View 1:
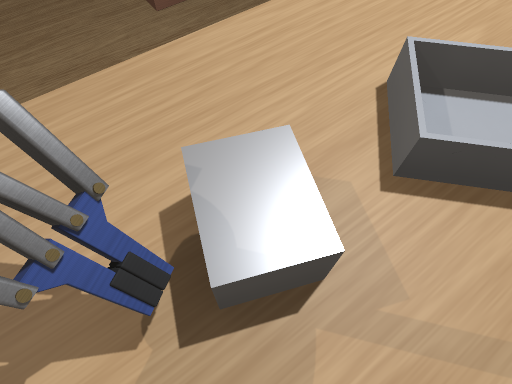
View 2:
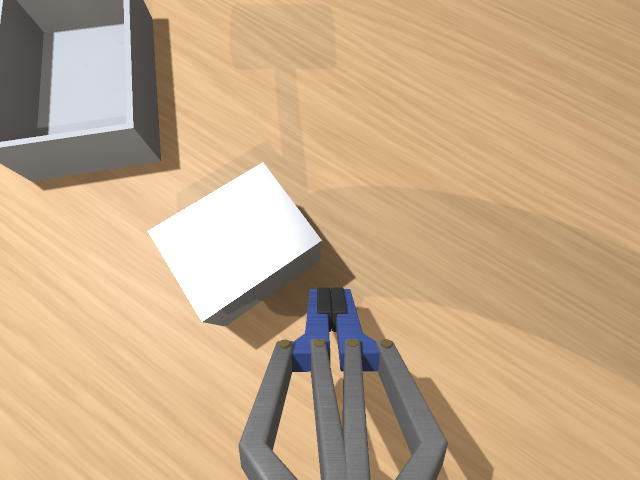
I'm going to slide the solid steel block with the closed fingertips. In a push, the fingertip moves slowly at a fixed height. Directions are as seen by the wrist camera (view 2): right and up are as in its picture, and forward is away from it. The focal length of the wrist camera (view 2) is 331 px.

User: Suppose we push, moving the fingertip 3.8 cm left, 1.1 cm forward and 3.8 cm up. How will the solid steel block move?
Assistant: It slides, and turns counterclockwise by about 25° (seen from above).
